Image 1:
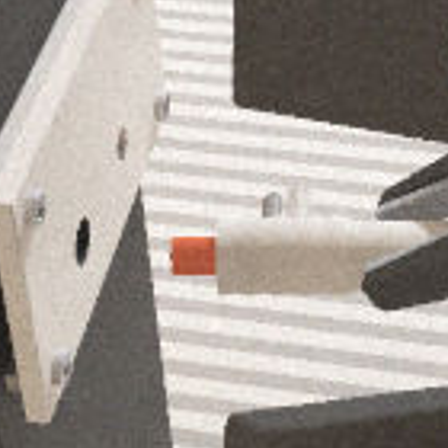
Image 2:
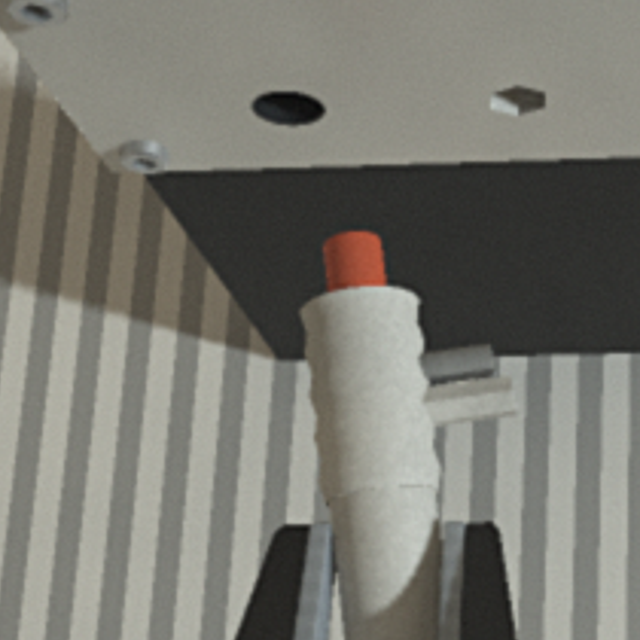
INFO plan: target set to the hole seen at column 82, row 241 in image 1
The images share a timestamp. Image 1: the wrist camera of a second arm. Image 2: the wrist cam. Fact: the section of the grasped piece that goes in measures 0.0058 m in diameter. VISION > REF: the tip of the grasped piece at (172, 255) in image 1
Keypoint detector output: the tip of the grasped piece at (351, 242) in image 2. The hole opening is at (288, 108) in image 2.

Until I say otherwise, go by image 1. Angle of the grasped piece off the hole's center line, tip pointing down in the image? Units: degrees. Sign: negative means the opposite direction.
+5
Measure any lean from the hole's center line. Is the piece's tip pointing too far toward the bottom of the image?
Yes
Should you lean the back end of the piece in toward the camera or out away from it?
toward
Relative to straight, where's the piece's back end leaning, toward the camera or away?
It's leaning away from the camera.
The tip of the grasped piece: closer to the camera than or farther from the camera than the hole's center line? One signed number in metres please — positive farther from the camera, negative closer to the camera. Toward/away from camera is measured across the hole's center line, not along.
+0.0084
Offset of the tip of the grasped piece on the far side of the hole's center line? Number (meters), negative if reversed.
+0.0084
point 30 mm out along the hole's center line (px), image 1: (285, 259)
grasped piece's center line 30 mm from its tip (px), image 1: (375, 256)
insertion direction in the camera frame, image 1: [-0.98, -0.06, 0.19]
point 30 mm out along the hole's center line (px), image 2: (280, 404)
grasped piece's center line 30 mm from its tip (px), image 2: (386, 534)
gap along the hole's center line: 0.0116 m
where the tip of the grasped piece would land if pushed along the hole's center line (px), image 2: (353, 136)
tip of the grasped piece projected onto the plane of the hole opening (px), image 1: (97, 249)
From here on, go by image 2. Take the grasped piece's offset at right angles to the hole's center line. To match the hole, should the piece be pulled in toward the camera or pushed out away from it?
Pulled in
